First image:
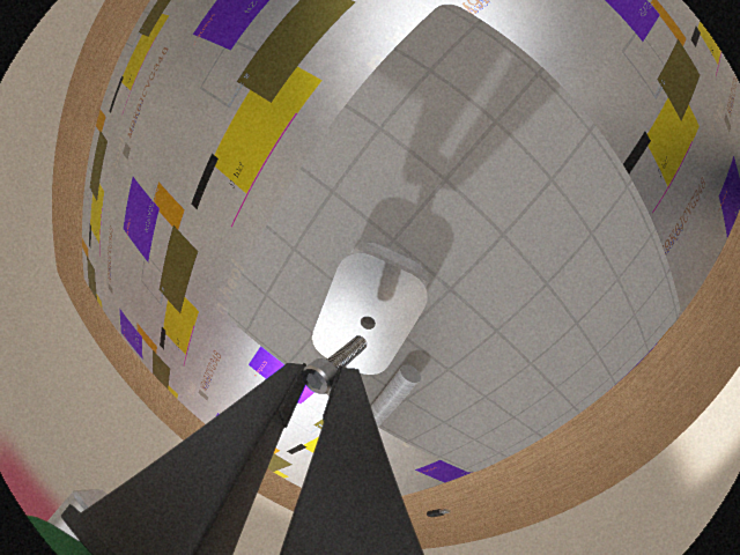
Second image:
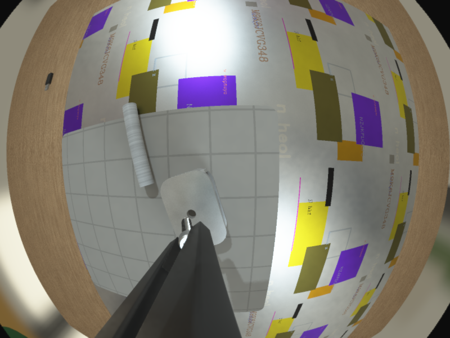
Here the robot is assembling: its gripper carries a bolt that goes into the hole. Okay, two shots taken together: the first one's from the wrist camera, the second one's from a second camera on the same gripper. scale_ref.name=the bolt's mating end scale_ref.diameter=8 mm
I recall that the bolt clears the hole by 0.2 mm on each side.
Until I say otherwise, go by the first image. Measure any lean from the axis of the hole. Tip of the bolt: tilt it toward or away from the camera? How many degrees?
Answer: Toward, 5°
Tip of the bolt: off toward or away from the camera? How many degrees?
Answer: Away, 5°
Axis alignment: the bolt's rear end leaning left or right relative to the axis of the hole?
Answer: left
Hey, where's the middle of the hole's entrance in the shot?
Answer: x=367, y=322
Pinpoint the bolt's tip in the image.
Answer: x=360, y=342
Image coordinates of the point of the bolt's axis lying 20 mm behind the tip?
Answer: x=337, y=361
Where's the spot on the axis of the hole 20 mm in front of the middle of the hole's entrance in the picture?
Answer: x=359, y=345
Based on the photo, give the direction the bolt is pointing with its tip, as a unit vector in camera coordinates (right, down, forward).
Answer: [0.42, -0.18, 0.89]
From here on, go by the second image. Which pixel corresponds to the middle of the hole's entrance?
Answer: x=191, y=214
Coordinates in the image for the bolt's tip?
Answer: x=186, y=221
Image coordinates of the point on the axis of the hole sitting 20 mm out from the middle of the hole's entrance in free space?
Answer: x=185, y=223
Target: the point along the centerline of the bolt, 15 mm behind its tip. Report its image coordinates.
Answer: x=187, y=229
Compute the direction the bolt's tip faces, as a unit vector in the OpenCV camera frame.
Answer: [-0.23, -0.09, 0.97]
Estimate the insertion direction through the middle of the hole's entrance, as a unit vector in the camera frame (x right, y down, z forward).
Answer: [0.06, -0.12, 0.99]
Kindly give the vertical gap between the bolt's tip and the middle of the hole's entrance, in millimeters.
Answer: 17.9
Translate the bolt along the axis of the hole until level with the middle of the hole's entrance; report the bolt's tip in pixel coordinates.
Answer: x=191, y=214
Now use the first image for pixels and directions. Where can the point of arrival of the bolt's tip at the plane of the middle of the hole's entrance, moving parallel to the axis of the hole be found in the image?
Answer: x=367, y=322
